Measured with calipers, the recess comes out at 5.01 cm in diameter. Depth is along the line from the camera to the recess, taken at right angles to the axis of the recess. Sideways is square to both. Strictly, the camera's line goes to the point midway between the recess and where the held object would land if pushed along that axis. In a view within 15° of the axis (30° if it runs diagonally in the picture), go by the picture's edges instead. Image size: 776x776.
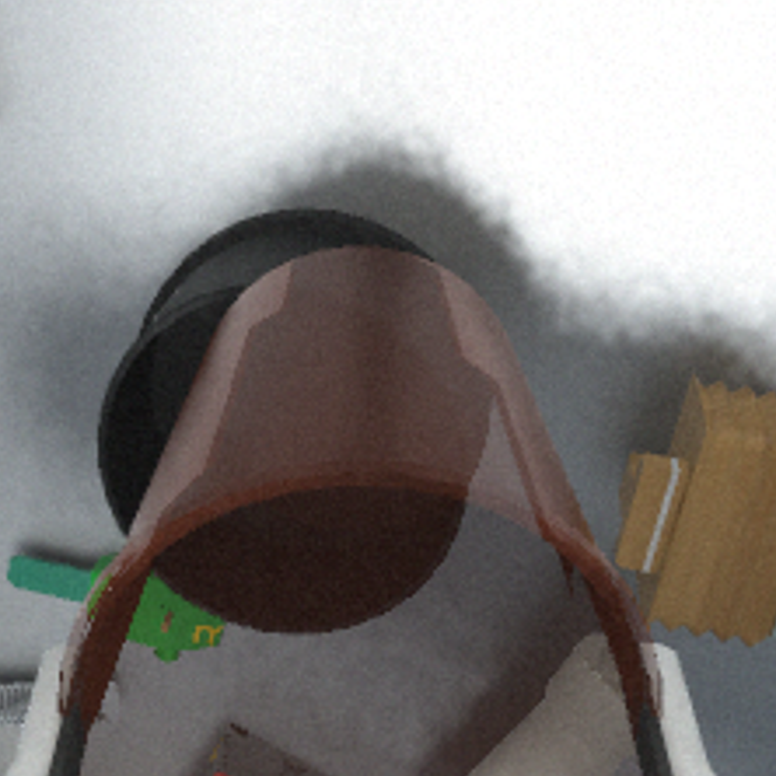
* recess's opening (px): (280, 473)
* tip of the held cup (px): (360, 401)
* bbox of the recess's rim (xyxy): [106, 294, 459, 628]
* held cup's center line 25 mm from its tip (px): (360, 504)
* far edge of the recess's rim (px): (228, 615)
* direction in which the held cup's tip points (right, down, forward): [0.00, -0.65, 0.76]
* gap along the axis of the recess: 3.8 mm
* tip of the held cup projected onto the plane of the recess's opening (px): (363, 391)
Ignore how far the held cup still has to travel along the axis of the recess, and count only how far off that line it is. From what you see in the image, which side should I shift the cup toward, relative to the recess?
The left
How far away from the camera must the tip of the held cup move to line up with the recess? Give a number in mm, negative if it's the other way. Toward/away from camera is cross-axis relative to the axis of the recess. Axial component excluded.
15.6
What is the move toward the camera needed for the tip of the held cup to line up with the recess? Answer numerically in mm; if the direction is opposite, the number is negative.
-15.6
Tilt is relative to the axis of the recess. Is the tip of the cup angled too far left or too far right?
Too far left
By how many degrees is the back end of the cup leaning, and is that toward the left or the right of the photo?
9°, toward the right.
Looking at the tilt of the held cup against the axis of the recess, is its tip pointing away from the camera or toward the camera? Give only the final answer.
toward
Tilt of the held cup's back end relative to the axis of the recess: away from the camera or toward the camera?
away
